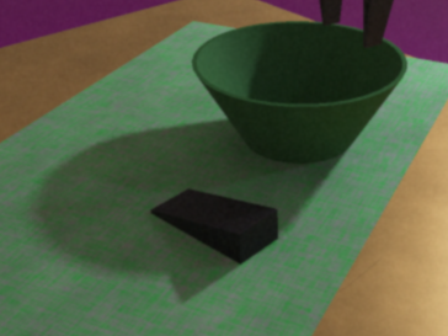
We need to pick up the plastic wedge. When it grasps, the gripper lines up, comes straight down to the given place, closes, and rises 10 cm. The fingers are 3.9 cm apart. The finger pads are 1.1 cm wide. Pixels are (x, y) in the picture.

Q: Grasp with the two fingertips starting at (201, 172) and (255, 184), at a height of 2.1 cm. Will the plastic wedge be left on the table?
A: Yes
